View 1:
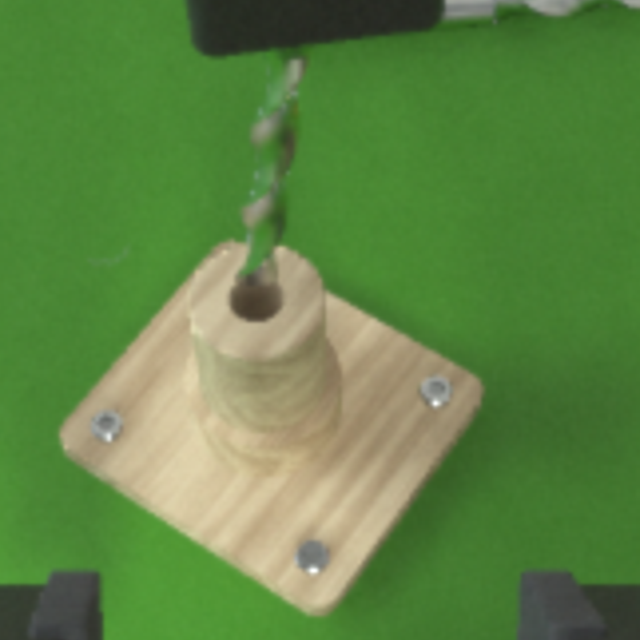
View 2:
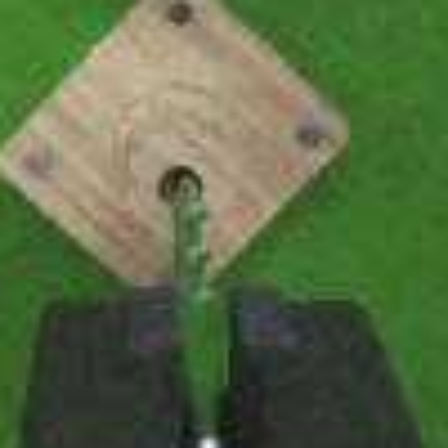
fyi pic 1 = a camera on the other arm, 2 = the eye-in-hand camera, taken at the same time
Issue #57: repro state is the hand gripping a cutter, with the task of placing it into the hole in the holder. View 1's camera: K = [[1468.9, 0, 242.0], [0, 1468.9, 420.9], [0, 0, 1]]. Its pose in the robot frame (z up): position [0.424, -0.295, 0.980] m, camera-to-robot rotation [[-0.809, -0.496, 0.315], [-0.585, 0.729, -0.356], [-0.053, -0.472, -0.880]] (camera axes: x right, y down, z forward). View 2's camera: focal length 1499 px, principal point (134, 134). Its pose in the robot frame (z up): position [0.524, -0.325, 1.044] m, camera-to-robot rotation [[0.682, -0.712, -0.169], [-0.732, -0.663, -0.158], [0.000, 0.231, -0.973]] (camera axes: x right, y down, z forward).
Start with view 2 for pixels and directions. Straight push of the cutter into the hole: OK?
Not yet. Swing the cutter's rear end 6° toward the camera, pivoting on its leading end. Shift the cutter 1.1 mm left. Then guide it straight in.
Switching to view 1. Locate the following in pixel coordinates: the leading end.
(255, 277)
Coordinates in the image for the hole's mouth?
(256, 298)
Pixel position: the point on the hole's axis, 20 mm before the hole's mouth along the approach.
(248, 197)
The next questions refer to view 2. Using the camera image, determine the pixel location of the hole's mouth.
(180, 188)
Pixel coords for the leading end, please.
(188, 194)
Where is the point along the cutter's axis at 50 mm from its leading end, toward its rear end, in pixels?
(200, 361)
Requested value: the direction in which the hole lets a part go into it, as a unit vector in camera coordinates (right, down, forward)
[0.00, -0.23, 0.97]
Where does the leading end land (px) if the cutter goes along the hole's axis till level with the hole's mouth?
(188, 189)
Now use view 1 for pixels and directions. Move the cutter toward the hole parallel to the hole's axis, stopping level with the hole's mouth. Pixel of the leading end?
(256, 290)
